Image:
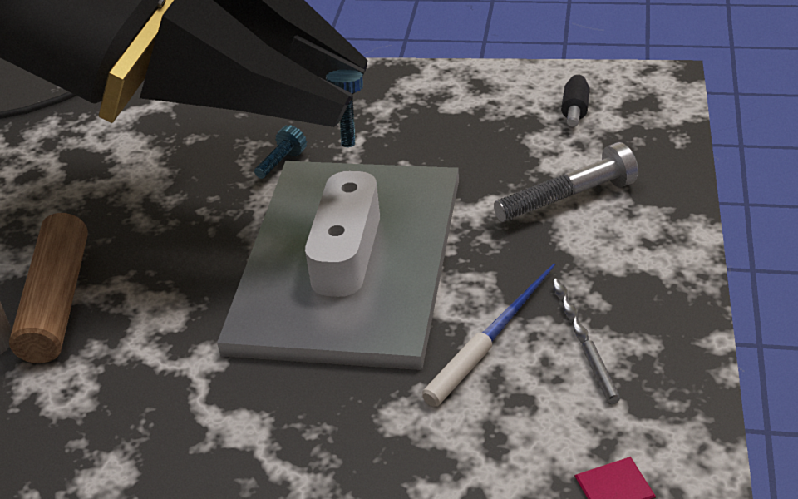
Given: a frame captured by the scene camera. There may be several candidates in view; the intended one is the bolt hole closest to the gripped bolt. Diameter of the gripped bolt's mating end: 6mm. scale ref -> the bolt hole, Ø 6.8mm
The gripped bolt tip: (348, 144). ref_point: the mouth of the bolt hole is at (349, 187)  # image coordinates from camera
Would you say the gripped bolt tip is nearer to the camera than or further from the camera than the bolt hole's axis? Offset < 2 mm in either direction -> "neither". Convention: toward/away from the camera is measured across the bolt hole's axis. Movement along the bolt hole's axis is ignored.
neither
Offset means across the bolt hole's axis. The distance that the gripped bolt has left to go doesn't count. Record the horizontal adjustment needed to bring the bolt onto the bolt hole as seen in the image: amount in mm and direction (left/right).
1.7 mm left
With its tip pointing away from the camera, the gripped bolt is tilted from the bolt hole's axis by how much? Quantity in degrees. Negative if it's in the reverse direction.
-11
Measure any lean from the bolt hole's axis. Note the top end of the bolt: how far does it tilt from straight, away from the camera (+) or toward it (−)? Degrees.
11°
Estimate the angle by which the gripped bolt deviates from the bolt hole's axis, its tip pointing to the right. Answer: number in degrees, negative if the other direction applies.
-4
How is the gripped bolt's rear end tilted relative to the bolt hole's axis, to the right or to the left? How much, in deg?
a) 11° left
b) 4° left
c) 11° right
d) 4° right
d
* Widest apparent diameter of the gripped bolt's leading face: 14 px
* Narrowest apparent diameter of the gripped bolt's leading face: 6 px
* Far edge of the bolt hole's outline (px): (348, 182)
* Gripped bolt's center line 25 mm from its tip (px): (344, 86)
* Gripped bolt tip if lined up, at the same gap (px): (343, 144)
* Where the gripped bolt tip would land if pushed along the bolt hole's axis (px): (353, 187)
